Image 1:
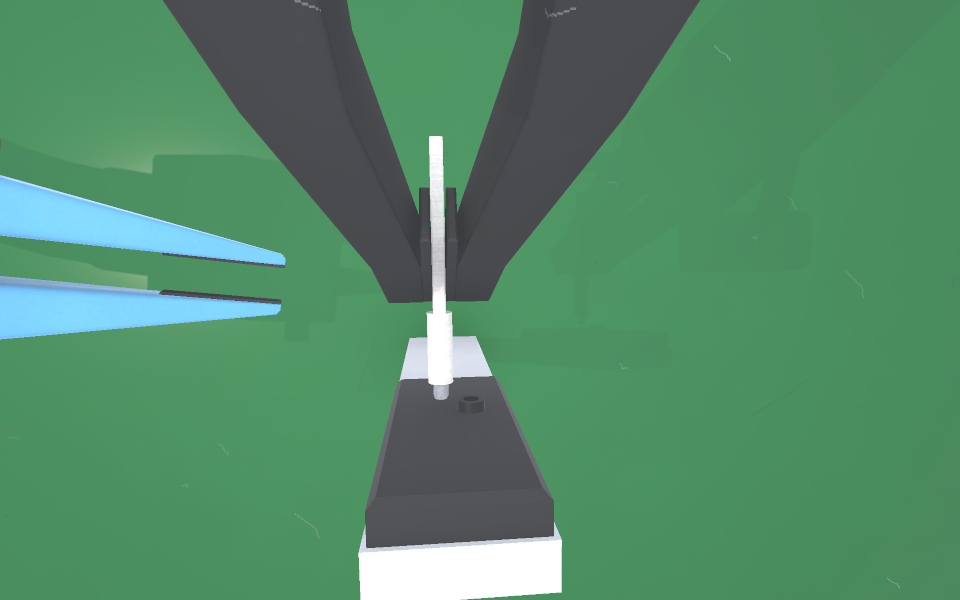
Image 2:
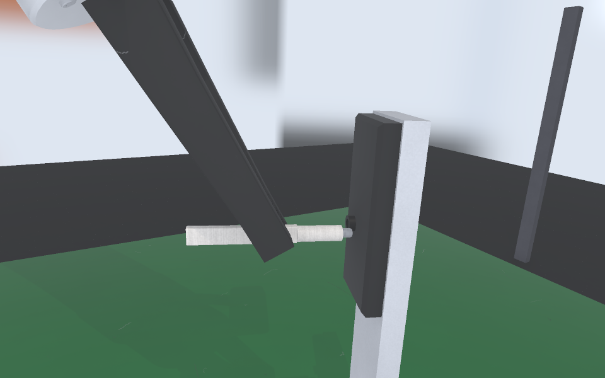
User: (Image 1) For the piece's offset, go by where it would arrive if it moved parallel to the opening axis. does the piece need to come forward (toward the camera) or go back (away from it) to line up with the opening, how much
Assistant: forward, 0.8 mm
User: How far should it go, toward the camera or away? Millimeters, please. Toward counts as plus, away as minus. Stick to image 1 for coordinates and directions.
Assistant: +0.8 mm
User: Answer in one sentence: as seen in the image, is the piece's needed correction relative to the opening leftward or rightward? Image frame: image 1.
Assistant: Its needed correction is rightward.
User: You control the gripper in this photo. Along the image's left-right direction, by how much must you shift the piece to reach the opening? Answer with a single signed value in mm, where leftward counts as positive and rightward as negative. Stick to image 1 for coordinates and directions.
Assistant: -8.3 mm
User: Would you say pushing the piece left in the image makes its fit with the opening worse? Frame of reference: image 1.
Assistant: Yes
